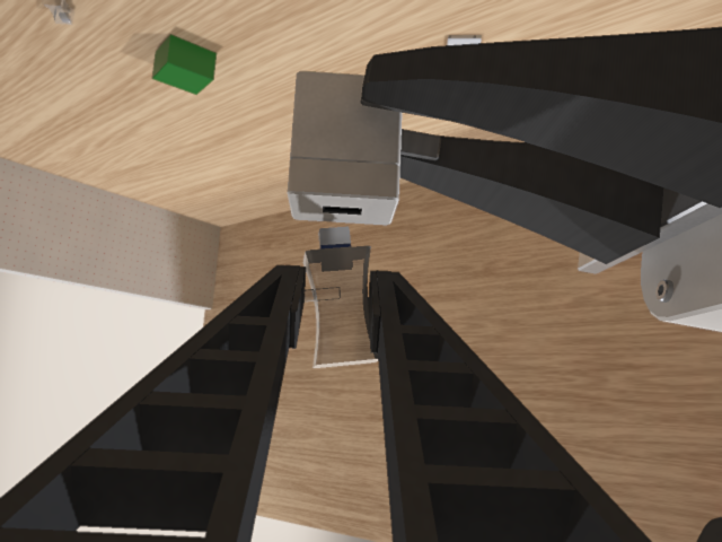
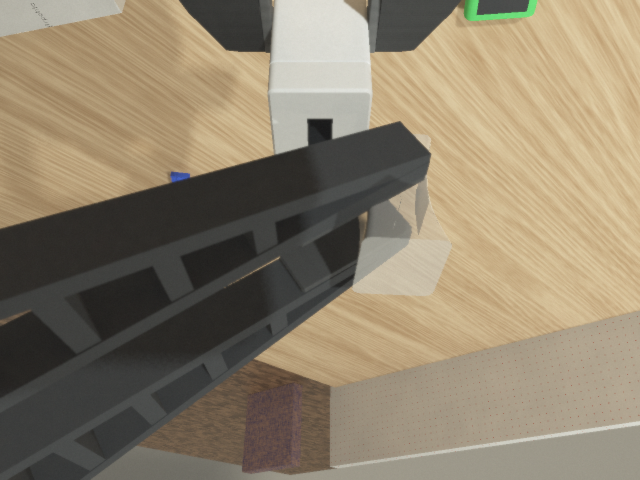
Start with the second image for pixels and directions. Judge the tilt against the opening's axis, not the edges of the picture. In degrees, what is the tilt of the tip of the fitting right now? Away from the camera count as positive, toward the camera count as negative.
+9°

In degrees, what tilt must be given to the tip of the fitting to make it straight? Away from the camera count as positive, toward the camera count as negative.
-9°

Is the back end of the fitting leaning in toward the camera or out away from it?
toward

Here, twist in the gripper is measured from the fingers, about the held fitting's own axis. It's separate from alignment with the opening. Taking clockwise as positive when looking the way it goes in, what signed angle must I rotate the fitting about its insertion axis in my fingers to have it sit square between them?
-5°

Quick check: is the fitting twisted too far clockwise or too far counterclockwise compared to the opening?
clockwise

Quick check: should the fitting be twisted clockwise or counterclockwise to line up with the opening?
counterclockwise

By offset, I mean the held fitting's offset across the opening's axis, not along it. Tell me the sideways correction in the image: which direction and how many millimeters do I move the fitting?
Left, 11.2 mm

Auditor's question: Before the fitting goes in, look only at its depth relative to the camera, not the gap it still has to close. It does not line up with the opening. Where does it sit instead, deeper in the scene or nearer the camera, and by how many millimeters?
Deeper in the scene, 2.4 mm

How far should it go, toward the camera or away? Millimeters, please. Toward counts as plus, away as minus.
+2.4 mm

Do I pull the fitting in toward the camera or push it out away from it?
Pull it in toward the camera, 2.4 mm.
